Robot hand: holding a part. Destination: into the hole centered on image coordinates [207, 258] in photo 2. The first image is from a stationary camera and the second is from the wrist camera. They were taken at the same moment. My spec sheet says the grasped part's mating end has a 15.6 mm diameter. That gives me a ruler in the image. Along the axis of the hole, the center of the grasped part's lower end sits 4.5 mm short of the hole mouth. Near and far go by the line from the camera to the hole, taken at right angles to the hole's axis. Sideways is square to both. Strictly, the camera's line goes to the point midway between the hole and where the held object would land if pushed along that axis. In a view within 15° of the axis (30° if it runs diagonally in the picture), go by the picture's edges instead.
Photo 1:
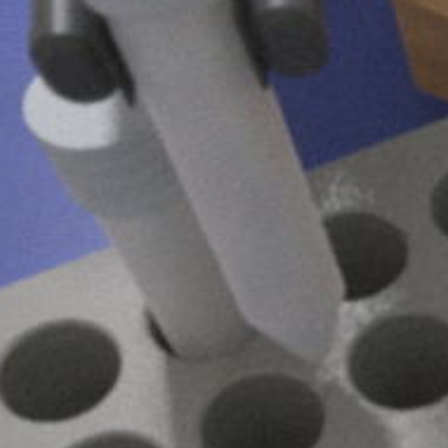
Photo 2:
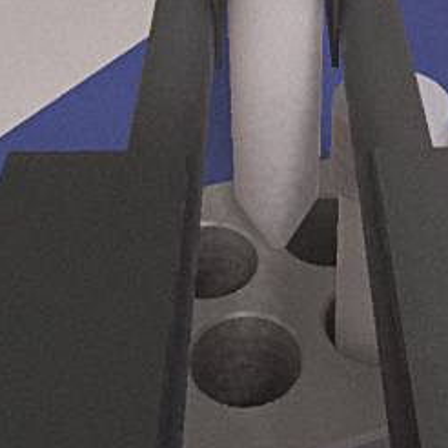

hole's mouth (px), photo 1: [407, 359]
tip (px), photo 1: [316, 354]
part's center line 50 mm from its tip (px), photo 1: [217, 113]
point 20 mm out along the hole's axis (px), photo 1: [380, 282]
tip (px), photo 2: [277, 241]
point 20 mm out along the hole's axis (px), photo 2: [203, 177]
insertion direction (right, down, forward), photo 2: [0.00, 0.88, 0.48]
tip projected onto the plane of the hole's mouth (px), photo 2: [277, 258]
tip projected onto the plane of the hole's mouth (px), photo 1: [323, 370]
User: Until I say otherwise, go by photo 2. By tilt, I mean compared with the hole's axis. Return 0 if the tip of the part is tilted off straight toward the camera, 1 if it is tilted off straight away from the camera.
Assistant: 1
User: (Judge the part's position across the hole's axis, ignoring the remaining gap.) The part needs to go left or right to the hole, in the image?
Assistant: Left
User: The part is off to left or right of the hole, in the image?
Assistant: Right
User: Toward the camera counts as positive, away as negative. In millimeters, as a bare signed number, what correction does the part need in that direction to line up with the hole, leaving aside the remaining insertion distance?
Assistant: -0.8
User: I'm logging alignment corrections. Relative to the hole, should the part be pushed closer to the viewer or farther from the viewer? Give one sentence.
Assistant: It should be pushed farther from the viewer.
